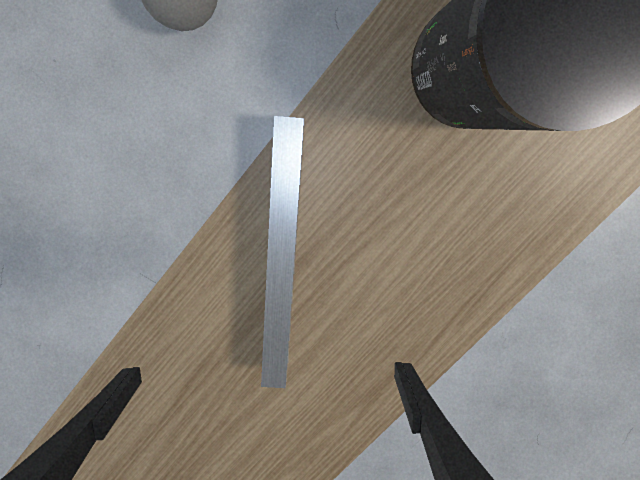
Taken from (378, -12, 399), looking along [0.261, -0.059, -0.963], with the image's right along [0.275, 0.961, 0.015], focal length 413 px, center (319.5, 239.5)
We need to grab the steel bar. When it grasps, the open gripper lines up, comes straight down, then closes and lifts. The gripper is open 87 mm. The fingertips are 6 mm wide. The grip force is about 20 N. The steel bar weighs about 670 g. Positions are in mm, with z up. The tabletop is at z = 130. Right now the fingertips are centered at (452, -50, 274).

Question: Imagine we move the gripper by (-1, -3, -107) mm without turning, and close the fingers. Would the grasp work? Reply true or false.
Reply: false

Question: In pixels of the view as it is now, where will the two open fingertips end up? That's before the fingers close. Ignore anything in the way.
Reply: (207, 269) and (354, 266)

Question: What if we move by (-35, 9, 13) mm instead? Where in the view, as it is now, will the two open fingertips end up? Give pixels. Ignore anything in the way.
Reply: (103, 292) and (404, 287)

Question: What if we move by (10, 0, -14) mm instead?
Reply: (166, 373) and (392, 369)
